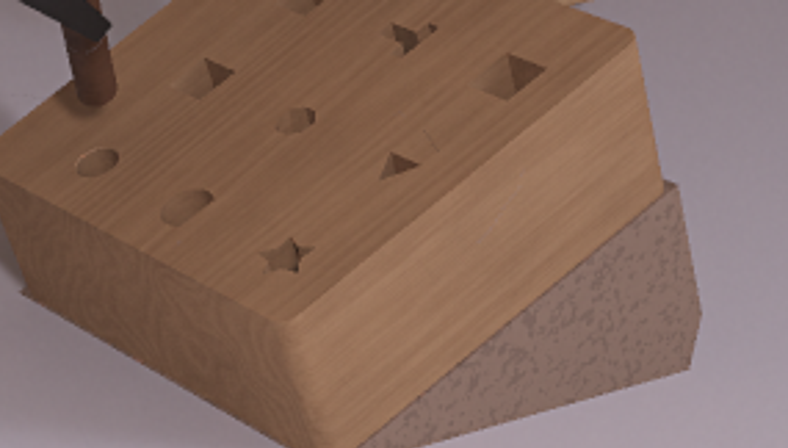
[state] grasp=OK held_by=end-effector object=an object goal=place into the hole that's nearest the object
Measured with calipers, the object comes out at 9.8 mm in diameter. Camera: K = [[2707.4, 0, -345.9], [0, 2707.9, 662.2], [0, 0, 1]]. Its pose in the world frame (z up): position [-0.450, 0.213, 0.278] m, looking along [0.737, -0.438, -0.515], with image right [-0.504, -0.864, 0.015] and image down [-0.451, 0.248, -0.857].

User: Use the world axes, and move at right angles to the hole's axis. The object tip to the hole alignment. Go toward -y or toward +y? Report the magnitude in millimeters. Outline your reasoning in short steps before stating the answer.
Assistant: Move to the right ≈ -5.8 mm, along [-0.47, -0.78, 0.41]
Move further from the camera ≈ -8.6 mm, along [0.88, -0.42, 0.22]
y: -5.8 × -0.78 + -8.6 × -0.42 = 8.1 mm
So: 8.1 mm +y

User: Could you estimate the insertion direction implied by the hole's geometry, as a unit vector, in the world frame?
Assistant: [0.00, -0.47, -0.88]

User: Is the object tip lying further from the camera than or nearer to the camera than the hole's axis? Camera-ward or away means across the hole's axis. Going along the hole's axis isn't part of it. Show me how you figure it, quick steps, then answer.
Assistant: Tip at (96, 89), hole at (97, 162)
Gap along the axis ≈ 13.5 mm
Pushed straight in, it lands at (112, 133)
Its miss has a component of 21.0 px further from the camera
Scale that way ≈ 2.43 px/mm
Offset = 21.0 / 2.43 = 8.6 mm
So: further

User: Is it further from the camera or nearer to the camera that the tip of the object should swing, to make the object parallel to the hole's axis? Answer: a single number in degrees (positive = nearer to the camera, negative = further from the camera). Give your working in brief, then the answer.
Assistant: If it were straight, the object would be seen about 55° from end-on
It's seen about 35° from end-on
Its tail end leans 55 - 35 = 20° nearer to the camera, so its tip points further from the camera
So: 20

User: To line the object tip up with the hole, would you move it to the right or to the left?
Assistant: left

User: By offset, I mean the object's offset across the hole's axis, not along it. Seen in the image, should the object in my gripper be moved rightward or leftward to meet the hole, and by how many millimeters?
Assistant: Leftward, 5.8 mm

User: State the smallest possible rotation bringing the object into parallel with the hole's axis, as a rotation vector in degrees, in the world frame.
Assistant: [6, 18, -9]

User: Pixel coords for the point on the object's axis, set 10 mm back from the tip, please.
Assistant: (91, 65)

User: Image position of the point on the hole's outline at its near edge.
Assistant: (101, 174)

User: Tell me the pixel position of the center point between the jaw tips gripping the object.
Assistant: (87, 15)

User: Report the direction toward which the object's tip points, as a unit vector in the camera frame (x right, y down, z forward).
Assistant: [0.27, 0.39, 0.88]

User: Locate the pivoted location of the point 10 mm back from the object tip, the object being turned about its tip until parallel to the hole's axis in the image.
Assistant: (85, 56)
